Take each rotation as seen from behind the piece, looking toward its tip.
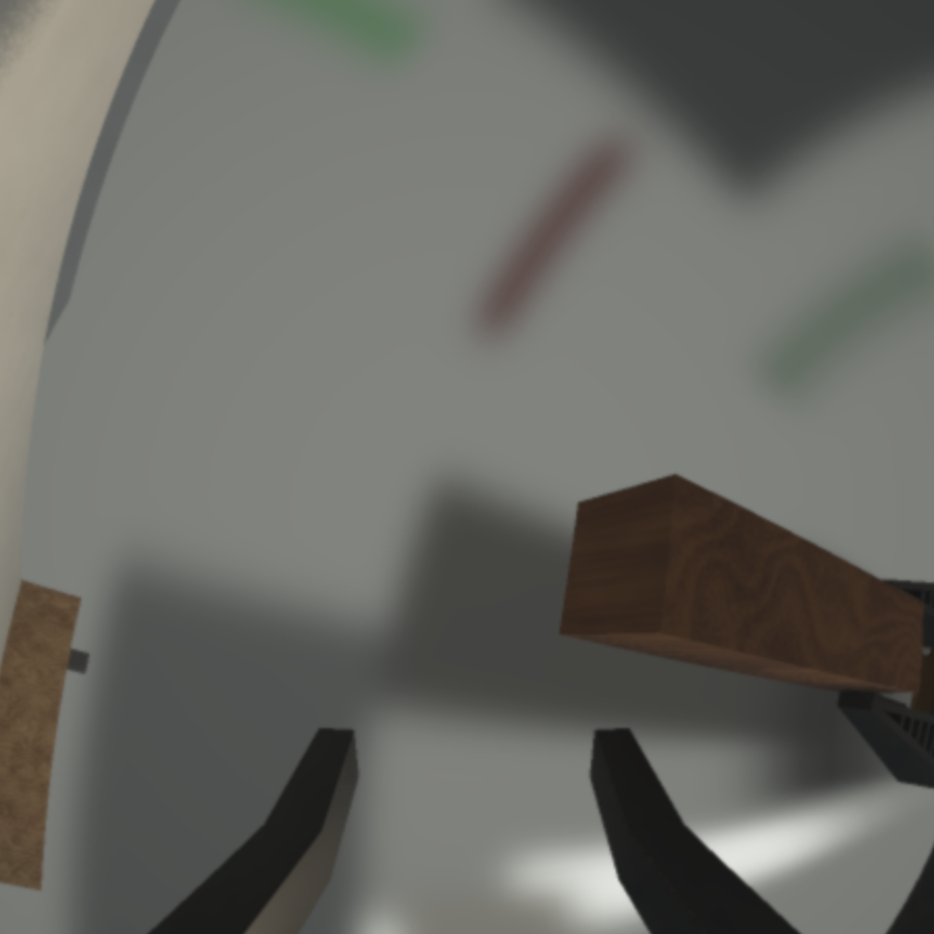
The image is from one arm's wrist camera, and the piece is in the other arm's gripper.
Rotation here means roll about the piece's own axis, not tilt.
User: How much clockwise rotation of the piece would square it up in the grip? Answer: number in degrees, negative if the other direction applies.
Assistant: -5.7

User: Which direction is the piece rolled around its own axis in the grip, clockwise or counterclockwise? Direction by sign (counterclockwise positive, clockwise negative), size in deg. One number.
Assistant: -5.7
